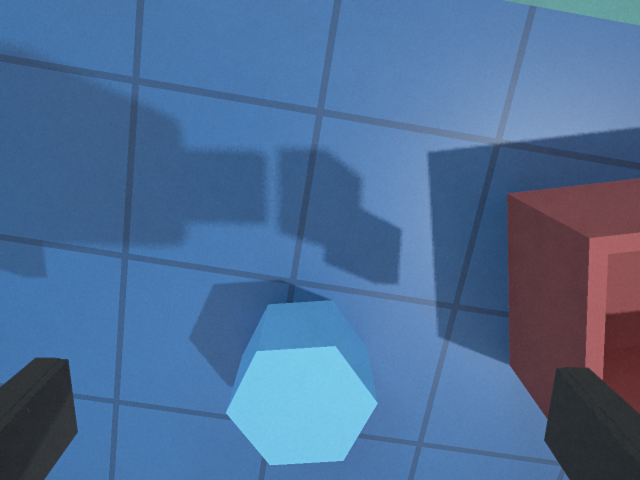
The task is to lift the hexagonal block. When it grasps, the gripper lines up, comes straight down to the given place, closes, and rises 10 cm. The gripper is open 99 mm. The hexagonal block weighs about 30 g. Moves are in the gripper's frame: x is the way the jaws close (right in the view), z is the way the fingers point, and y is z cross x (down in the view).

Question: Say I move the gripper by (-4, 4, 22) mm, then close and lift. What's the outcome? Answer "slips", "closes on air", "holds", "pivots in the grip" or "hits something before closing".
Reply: closes on air
